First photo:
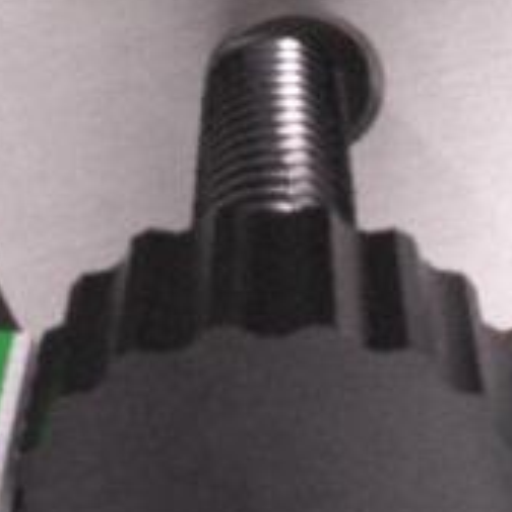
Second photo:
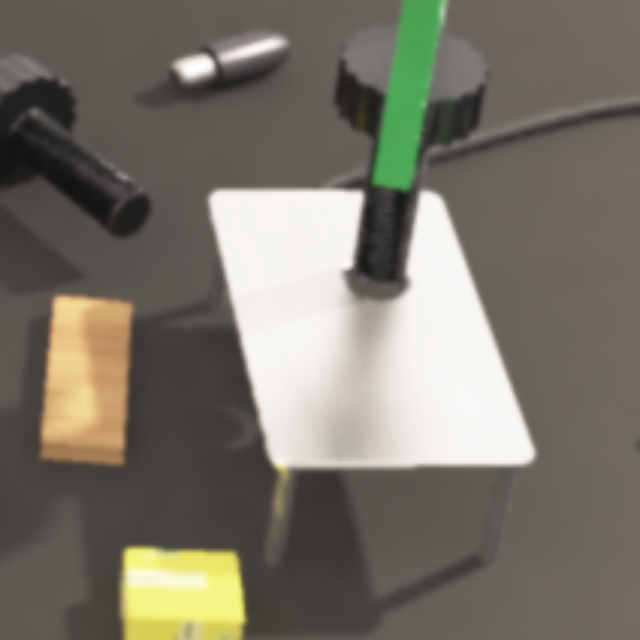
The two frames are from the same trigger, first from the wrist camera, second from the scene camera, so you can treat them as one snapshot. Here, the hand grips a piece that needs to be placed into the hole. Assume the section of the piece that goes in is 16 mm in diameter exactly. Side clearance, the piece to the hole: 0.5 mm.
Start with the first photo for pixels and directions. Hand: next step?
Shift the piece 2.3 mm right. Then slide it straight in.
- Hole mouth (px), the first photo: [294, 87]
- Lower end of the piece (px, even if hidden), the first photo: [273, 92]
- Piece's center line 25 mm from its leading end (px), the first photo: [273, 218]
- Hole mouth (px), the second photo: [376, 280]
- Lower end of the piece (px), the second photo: [378, 270]
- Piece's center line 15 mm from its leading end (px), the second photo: [386, 225]
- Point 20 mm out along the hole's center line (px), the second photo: [386, 219]
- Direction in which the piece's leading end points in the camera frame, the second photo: [-0.09, 0.80, 0.59]
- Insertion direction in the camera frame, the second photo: [-0.09, 0.80, 0.59]
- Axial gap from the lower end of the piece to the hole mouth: 1.6 mm
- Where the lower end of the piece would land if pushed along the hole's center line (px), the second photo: [377, 275]
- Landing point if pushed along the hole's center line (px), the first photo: [273, 86]
